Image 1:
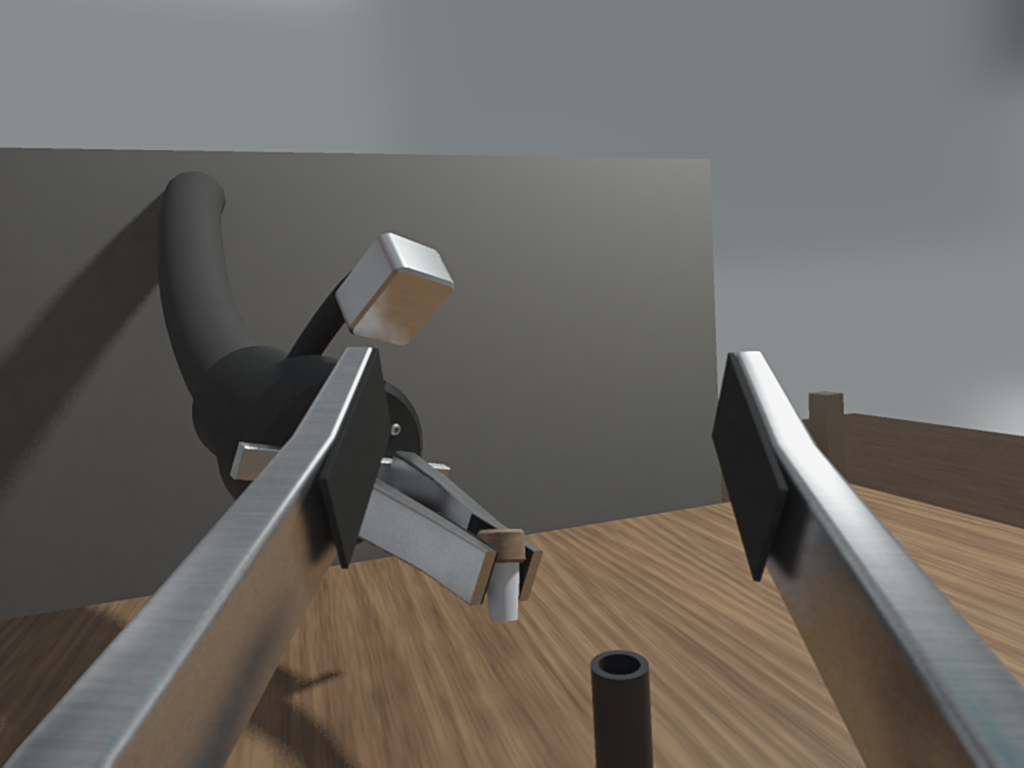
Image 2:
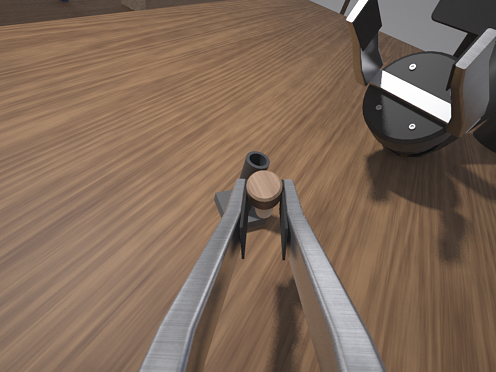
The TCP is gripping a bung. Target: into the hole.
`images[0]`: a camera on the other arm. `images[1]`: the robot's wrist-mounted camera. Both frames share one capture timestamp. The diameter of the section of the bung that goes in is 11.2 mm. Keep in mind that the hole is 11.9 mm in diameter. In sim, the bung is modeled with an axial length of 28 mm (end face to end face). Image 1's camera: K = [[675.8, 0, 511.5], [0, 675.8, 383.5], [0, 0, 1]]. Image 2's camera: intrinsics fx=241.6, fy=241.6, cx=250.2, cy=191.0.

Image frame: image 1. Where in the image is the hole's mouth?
[619, 664]
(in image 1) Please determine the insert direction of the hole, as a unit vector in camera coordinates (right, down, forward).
[0.06, 0.99, 0.09]
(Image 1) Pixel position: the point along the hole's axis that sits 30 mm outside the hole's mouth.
[614, 560]
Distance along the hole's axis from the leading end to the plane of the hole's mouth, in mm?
2.6 mm
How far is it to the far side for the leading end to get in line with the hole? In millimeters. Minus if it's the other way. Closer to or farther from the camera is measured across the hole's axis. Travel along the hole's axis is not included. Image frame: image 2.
40.0
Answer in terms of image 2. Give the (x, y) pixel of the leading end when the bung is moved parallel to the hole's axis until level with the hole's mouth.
[262, 213]
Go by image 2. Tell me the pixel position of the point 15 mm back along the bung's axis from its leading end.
[264, 197]
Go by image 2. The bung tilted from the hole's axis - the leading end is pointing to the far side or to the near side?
far side
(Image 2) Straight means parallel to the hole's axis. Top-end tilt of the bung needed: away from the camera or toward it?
The top end needs tilting 17° away from the camera.
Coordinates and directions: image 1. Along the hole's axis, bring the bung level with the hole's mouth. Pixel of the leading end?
[503, 628]
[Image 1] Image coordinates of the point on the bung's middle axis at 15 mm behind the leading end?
[501, 571]
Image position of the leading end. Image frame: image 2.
[264, 210]
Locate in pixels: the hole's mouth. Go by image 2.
[258, 159]
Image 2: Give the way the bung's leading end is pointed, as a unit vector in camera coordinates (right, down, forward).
[0.04, 0.47, 0.88]
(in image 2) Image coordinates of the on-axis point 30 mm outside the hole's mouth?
[272, 121]
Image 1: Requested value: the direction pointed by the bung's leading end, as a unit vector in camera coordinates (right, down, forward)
[0.03, 0.96, -0.26]
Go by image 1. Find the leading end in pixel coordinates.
[503, 620]
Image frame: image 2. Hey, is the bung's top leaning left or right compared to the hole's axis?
left
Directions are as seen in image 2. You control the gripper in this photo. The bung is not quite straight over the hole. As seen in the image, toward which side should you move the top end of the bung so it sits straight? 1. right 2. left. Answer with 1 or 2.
1
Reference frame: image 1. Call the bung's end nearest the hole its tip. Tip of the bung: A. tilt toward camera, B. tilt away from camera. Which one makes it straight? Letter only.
B
